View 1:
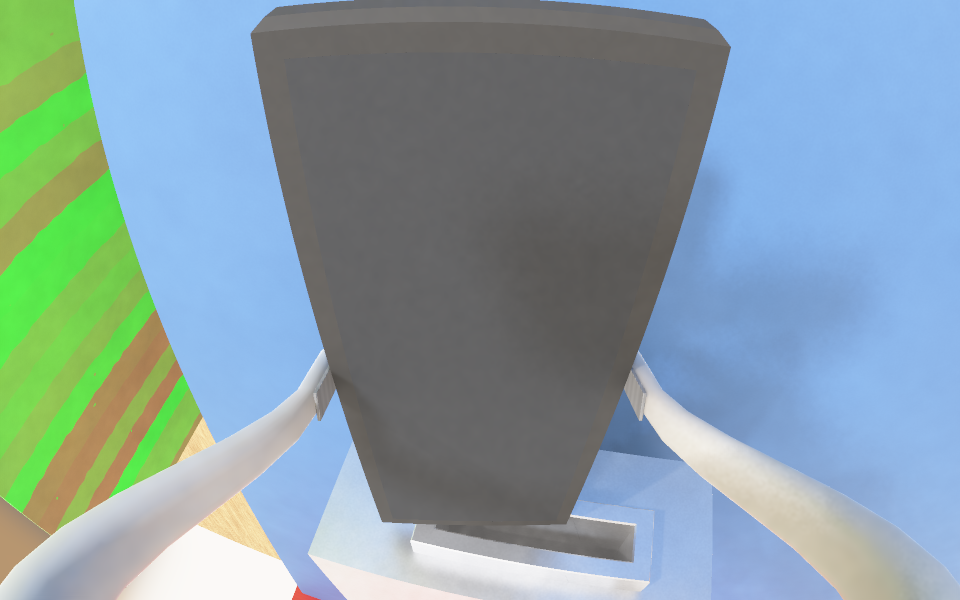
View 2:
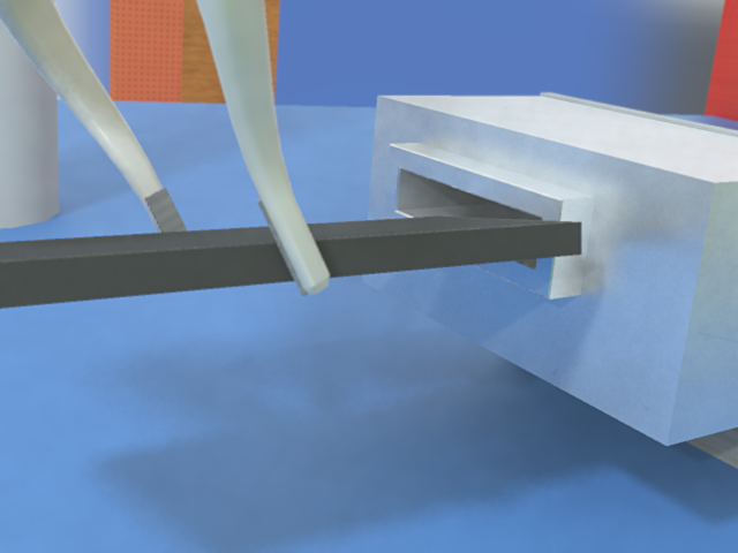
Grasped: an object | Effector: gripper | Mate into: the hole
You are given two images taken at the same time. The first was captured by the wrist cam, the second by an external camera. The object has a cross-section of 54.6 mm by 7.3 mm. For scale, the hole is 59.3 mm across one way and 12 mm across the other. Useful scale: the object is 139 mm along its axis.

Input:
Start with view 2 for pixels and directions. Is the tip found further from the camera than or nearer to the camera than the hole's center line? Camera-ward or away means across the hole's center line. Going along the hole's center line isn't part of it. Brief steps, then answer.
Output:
View 2: tip at [507, 233], hole at [461, 214]
View 1: tip at [474, 515], hole at [537, 528]
Let g be the gap along the axis, d the offset away from view 2's camera, and s the offset downward in view 2
s ≈ 5.8 mm
In view 2 it looks -10.8 mm out along the axis: 0.79 g + 0.62 d - 0.01 s = -10.8
In view 1 it looks -19.1 mm across the axis (right is positive): 0.93 d - 0.37 s = -19.1
Solving: g = 0.7 mm, d = -18.2 mm
So: Nearer
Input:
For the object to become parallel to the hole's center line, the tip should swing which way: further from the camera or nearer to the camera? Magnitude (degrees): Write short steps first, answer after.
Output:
If it were straight, the object would be seen about 50° from end-on
It's seen about 50° from end-on
Its rear end leans 50 - 50 = 0°
So: 0°
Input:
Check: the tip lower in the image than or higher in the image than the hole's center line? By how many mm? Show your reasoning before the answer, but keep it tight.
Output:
Tip at [507, 233], hole at [461, 214]
Gap along the axis ≈ 0.6 mm
Pushed straight in, it lands at [508, 233]
Its miss has a component of 22.8 px toward the bottom of the picture
Scale that way ≈ 3.95 px/mm
Offset = 22.8 / 3.95 = 5.8 mm
So: 5.8 mm lower
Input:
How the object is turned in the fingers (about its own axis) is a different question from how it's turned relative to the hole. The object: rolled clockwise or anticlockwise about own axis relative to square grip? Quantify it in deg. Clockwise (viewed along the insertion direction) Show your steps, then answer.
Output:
Across its tip, its midline runs from [506, 224] to [507, 242]
Square in the fingers, that would run from [506, 224] to [507, 242]
So it's rolled about 0°
So: 0°
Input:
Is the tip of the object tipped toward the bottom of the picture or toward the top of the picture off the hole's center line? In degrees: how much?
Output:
1° down
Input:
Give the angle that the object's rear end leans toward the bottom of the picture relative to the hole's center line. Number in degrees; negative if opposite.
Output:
-1
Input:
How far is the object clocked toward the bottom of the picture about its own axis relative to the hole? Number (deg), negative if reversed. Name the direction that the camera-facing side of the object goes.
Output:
-12
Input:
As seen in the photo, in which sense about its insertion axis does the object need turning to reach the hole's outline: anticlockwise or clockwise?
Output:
clockwise
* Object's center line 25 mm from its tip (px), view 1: [475, 480]
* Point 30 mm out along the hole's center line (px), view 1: [548, 486]
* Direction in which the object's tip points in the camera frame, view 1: [-0.02, 0.70, 0.71]
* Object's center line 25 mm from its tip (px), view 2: [423, 239]
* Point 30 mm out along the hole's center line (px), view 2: [364, 221]
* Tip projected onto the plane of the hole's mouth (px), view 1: [474, 516]
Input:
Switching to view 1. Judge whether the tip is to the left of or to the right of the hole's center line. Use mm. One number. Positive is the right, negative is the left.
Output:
-19.1
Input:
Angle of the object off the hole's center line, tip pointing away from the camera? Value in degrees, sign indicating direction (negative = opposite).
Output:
1
